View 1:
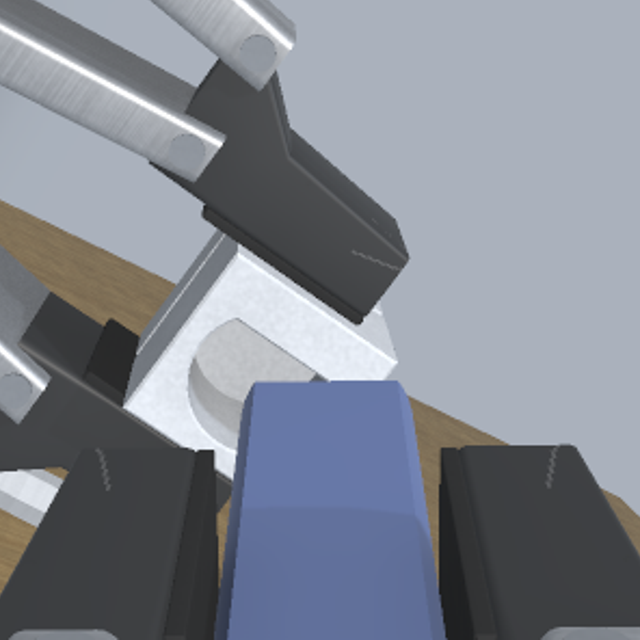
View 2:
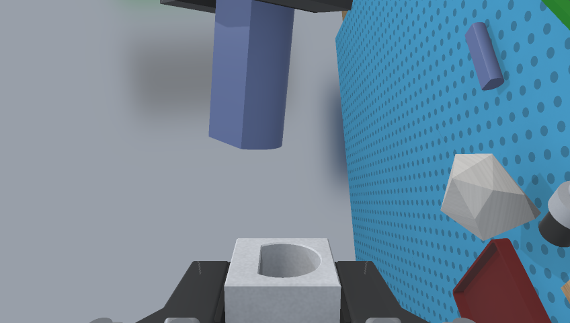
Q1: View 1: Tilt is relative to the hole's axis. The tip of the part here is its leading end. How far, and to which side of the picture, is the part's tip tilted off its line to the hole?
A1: 3° to the right

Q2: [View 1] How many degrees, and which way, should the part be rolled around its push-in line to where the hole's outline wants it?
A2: 37° clockwise.

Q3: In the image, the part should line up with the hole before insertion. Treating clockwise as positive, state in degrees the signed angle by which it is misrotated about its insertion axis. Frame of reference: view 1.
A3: -37°

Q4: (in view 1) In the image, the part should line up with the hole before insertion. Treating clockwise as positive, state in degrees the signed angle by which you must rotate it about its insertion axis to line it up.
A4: +37°

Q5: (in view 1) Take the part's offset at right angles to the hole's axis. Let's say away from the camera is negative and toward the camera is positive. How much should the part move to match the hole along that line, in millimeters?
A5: -5.8 mm

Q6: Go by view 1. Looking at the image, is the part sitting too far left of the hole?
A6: No

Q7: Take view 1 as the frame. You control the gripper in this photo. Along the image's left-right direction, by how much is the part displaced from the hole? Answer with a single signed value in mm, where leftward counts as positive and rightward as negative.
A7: -7.2 mm

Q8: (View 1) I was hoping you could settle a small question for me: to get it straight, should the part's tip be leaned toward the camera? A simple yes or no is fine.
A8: No

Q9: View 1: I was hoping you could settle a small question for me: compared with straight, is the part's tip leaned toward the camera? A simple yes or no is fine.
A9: Yes

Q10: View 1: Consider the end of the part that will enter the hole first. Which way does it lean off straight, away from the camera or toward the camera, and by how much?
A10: Toward the camera, 4°
